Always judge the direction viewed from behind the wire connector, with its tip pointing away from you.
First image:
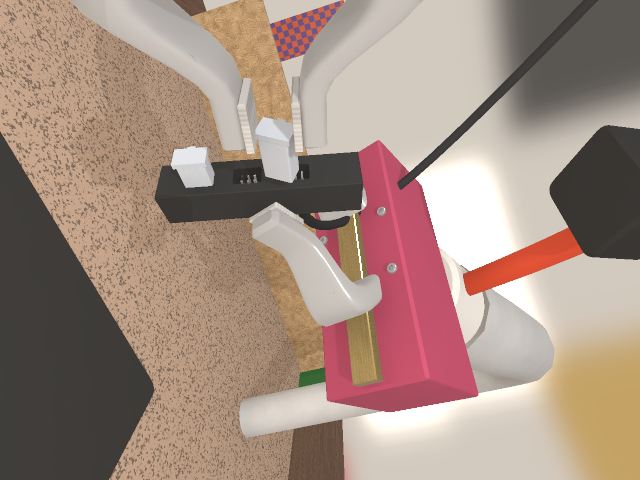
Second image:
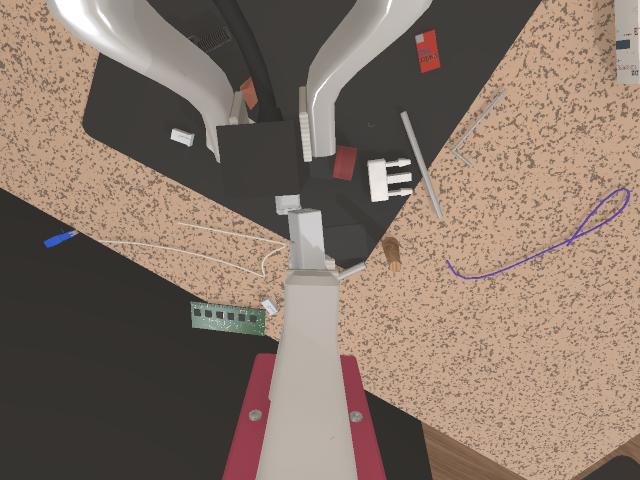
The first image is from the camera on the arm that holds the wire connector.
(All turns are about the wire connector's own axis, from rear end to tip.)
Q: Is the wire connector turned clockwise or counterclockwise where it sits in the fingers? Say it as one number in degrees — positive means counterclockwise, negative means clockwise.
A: -20.4
